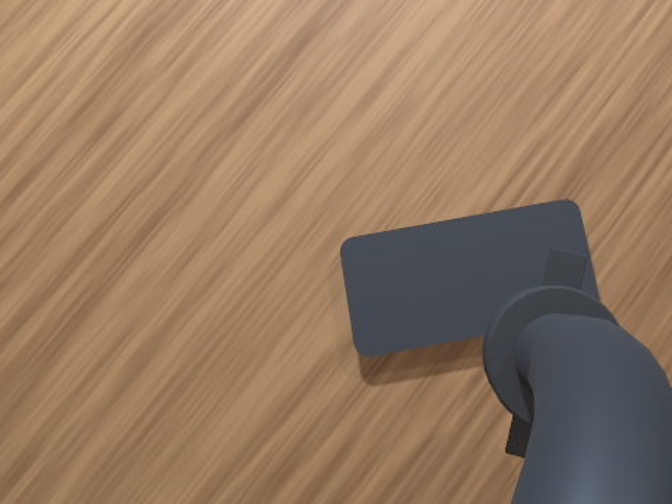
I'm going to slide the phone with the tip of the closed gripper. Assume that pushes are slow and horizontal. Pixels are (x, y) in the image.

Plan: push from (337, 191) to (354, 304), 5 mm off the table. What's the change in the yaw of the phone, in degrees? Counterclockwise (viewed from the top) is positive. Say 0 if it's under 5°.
22
